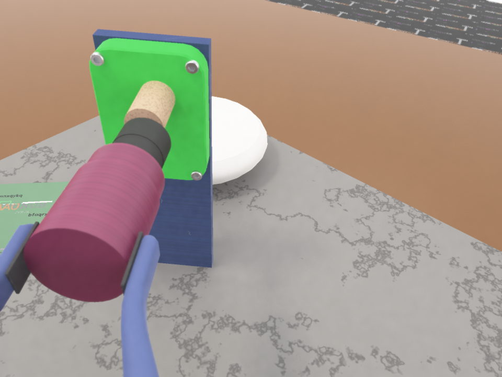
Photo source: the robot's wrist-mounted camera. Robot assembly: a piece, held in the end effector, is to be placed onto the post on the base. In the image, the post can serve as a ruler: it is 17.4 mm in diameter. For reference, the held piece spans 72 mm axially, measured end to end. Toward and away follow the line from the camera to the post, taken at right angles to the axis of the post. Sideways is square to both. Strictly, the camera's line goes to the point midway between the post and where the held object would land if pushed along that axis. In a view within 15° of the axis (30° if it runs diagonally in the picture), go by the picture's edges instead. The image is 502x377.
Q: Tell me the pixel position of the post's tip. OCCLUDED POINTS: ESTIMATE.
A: (143, 125)
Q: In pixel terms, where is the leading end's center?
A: (146, 140)
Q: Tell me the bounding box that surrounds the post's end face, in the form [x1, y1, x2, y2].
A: [124, 108, 163, 142]
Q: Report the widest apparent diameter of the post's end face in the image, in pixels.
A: 41 px
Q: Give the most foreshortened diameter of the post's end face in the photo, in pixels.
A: 31 px
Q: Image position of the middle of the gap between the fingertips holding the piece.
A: (92, 236)
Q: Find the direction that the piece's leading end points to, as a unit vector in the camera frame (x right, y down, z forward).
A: [0.07, -0.60, 0.80]
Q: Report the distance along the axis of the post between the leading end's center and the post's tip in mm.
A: 10.7 mm
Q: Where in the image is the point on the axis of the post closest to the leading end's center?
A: (137, 139)
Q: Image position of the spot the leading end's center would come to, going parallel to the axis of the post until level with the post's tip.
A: (152, 126)
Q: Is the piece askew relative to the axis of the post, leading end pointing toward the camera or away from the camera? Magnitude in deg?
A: away, 4 deg
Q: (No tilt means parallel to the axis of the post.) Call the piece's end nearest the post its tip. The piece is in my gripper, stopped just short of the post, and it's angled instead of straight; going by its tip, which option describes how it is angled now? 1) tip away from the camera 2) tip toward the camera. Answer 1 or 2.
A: 1
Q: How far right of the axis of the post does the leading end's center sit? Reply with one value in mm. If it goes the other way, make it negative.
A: 3.4
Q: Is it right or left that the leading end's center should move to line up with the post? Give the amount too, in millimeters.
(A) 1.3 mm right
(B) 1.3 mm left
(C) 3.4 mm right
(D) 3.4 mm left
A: D
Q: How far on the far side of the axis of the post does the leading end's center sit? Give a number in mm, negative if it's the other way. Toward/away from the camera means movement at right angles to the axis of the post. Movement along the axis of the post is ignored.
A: -1.9
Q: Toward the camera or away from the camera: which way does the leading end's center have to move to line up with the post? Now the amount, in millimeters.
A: away, 1.9 mm
